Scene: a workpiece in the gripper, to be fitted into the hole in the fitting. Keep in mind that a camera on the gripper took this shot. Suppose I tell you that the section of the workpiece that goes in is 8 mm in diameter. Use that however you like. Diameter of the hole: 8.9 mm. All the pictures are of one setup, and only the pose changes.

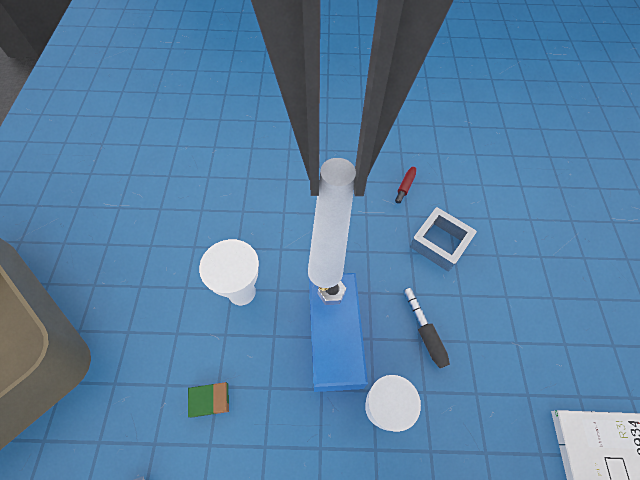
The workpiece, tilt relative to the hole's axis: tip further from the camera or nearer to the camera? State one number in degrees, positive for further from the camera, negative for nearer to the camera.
0
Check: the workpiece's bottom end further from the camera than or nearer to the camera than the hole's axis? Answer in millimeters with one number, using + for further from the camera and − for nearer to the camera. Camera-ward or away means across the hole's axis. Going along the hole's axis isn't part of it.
1.6
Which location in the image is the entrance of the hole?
(332, 288)

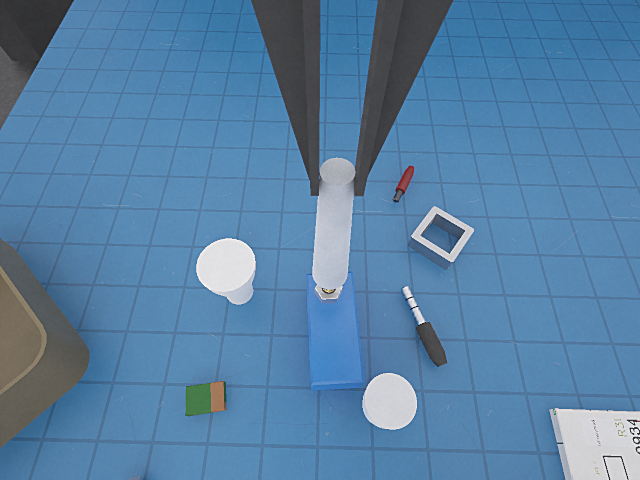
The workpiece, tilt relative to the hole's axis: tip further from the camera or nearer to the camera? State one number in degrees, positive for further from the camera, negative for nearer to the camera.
0
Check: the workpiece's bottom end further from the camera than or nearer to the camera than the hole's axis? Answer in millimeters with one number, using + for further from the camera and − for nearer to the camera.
0.0
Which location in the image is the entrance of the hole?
(328, 287)

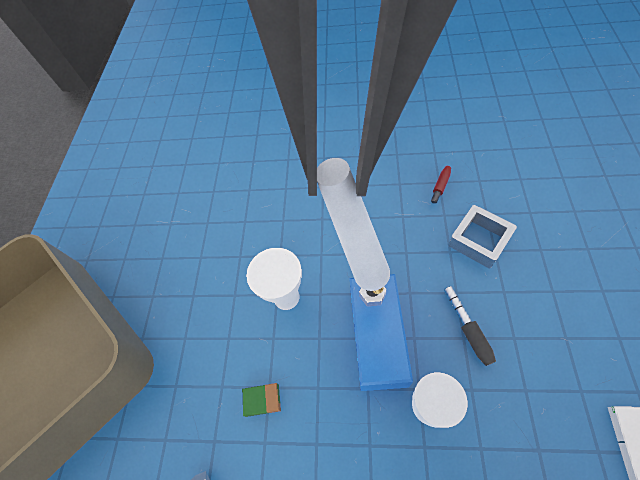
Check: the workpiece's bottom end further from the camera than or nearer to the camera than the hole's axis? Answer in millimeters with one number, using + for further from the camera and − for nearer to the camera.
-3.3
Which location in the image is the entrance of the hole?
(372, 290)

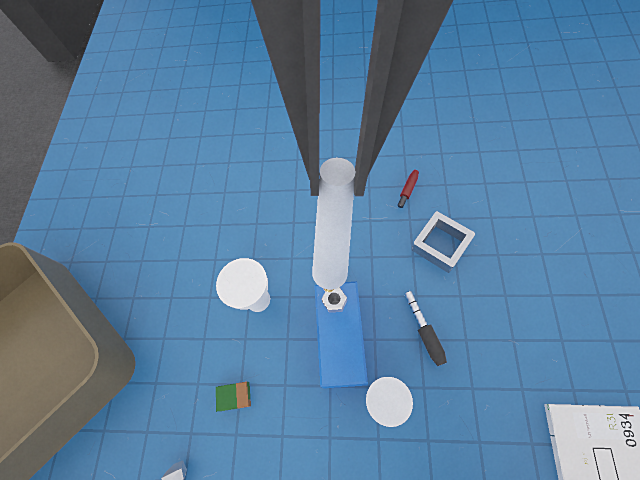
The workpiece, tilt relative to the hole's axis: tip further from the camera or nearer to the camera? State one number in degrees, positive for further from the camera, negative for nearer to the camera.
-3
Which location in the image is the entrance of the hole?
(334, 298)

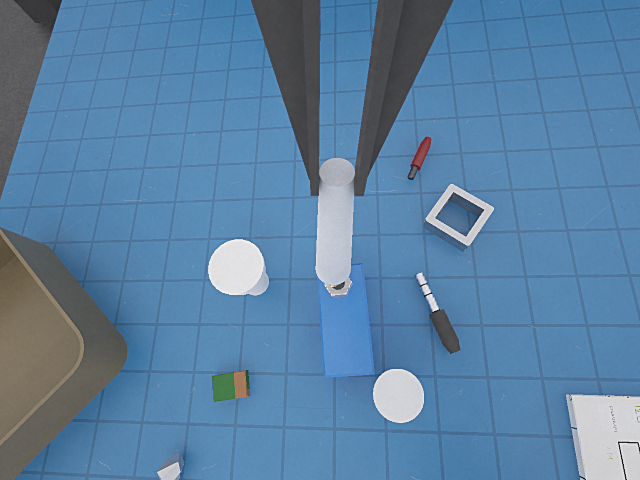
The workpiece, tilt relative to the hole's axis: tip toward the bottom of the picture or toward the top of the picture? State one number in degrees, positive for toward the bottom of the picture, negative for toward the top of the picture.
8
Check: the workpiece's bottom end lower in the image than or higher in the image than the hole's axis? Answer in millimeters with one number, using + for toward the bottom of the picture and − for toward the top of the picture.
-0.6
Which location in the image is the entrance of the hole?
(337, 282)

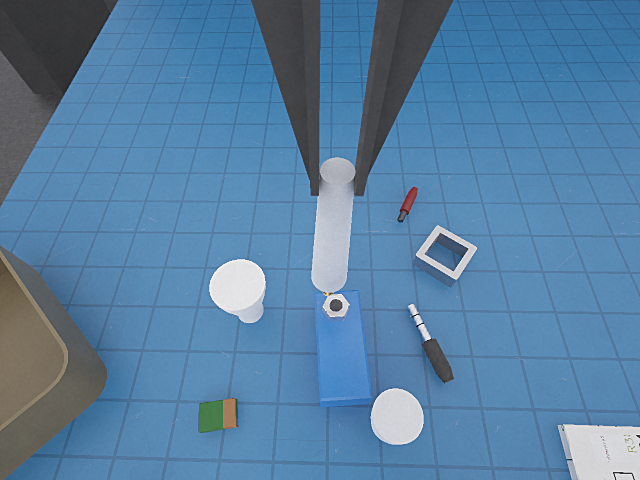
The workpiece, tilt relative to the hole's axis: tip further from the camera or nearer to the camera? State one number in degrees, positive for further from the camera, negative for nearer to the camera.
2
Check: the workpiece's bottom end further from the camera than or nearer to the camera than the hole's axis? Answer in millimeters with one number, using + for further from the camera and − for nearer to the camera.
3.9
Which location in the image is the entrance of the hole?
(336, 304)

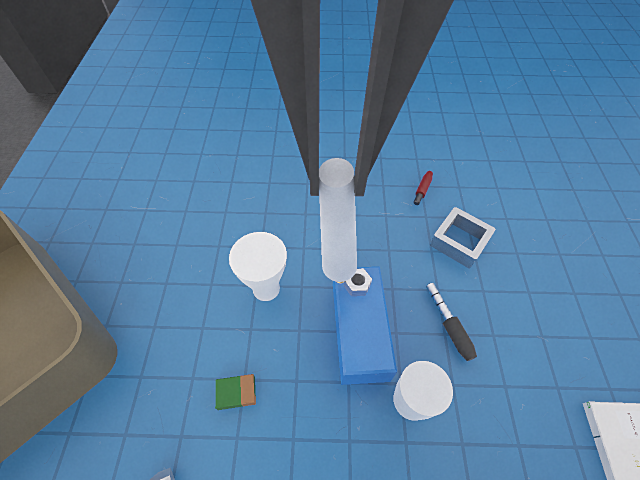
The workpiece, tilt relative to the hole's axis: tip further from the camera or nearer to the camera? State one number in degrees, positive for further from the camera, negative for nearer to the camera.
9
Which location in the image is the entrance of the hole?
(358, 279)

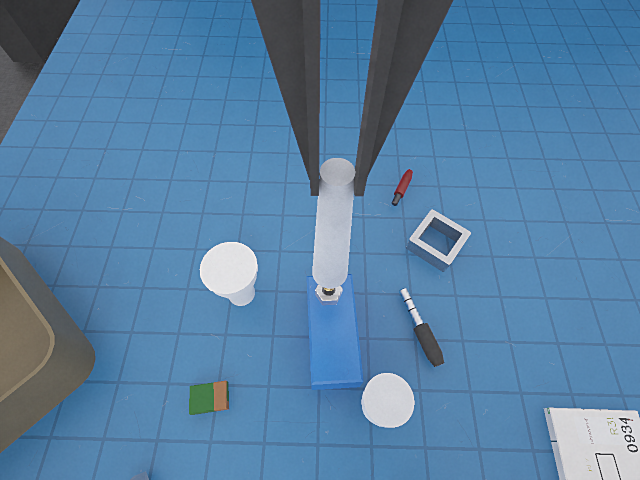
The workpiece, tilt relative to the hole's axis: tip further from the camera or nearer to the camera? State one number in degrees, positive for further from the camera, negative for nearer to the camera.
0
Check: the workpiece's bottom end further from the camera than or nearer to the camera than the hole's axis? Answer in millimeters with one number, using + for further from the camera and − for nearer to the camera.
-0.3
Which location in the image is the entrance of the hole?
(328, 289)
